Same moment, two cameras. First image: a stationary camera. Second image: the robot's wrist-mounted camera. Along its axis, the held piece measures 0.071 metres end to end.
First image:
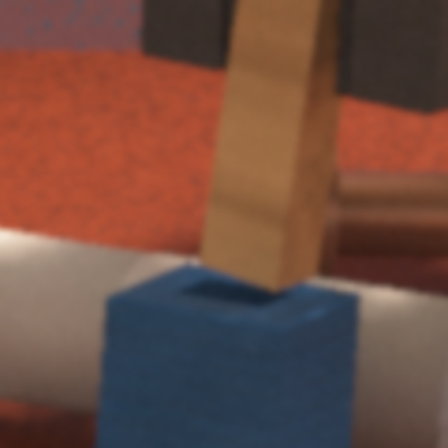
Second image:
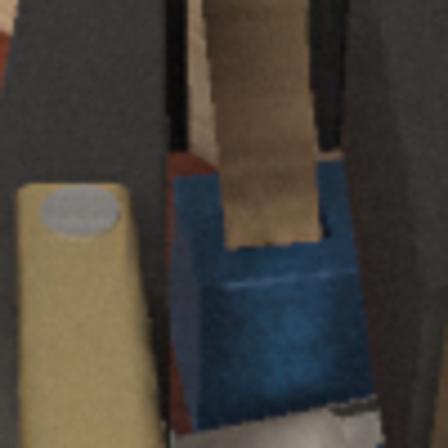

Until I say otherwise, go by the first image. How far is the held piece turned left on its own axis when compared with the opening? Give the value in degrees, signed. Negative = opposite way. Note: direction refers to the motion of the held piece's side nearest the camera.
8.8

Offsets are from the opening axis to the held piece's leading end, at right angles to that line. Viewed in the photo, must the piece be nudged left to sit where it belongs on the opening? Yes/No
Yes

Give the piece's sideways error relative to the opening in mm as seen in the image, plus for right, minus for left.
+2.0 mm

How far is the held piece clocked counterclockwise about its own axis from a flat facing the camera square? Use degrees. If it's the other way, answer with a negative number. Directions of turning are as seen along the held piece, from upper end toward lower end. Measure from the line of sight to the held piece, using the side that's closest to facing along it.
-33.3

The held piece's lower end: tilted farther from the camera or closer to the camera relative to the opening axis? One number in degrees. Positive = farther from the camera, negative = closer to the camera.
3.4
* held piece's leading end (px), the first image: [257, 271]
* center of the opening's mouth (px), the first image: [233, 292]
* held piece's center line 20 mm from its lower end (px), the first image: [288, 67]
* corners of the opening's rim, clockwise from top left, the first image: [173, 292], [207, 278], [293, 293], [260, 308]
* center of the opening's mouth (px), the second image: [279, 219]
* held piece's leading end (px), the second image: [271, 221]
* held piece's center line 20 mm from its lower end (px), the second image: [257, 57]
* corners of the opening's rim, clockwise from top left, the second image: [226, 201], [316, 191], [332, 237], [240, 249]
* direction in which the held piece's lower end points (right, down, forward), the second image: [0.09, 0.81, 0.58]
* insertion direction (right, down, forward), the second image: [-0.01, 0.81, 0.59]
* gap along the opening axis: 1.9 mm
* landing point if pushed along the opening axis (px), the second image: [270, 235]
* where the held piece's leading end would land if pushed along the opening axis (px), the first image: [255, 290]
